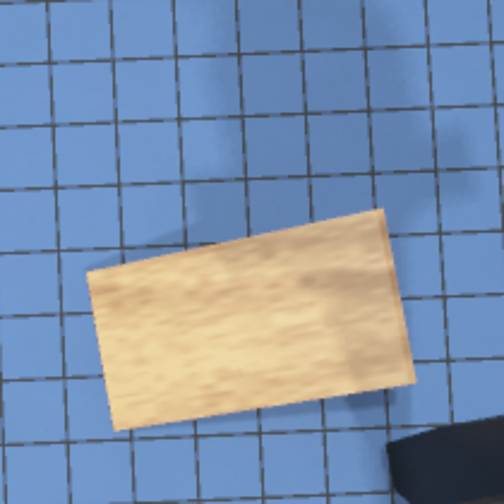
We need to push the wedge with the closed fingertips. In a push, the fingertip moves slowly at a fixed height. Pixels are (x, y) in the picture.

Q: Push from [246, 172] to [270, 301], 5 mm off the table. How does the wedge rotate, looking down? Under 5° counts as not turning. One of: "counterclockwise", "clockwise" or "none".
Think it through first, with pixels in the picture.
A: In the picture, it goes mostly down.
The center of mass is at [275, 319]. Projected to the push's height, it's at [271, 321].
The push's line passes through the center of mass.
Pushing down, through the center of mass, slides it with almost no turn.
Answer: none
